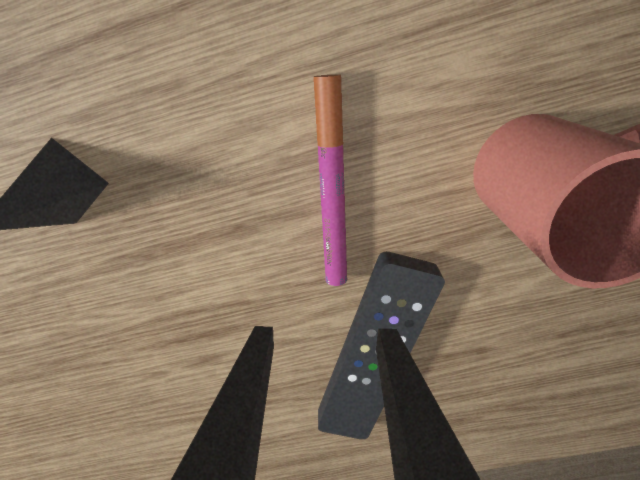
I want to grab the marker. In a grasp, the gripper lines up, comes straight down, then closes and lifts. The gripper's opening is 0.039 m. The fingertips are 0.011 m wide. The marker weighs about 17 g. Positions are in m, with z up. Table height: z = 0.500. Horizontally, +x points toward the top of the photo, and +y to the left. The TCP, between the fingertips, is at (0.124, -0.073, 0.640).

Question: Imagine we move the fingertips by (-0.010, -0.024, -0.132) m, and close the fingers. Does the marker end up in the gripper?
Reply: No.

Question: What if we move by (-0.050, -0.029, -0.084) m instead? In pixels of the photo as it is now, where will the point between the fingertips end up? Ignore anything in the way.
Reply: (371, 311)

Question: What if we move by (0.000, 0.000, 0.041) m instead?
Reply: (325, 434)
